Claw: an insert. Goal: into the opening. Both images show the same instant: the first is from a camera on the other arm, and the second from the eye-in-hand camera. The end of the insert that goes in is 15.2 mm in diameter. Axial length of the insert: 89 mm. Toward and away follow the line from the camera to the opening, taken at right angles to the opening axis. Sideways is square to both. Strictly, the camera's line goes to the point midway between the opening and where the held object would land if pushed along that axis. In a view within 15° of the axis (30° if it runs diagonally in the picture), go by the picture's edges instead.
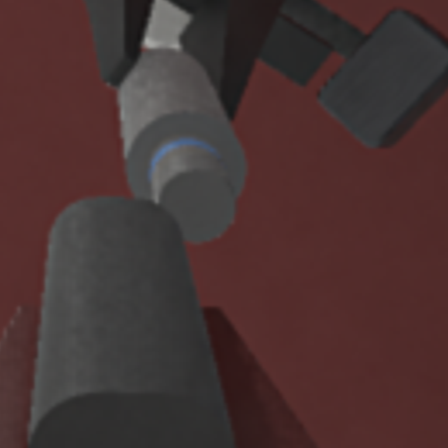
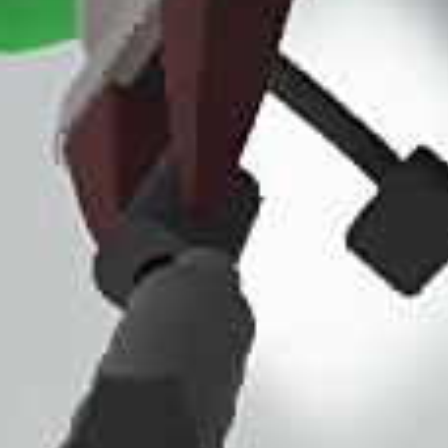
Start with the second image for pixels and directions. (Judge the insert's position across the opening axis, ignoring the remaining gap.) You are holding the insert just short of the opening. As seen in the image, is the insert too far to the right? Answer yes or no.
Yes

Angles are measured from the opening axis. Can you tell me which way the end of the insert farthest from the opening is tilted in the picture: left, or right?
Right

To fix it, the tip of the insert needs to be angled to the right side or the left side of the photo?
It needs to be angled to the right side.

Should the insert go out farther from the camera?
Yes

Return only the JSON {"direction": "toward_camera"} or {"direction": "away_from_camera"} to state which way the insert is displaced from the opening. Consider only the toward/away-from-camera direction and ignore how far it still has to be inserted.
{"direction": "toward_camera"}
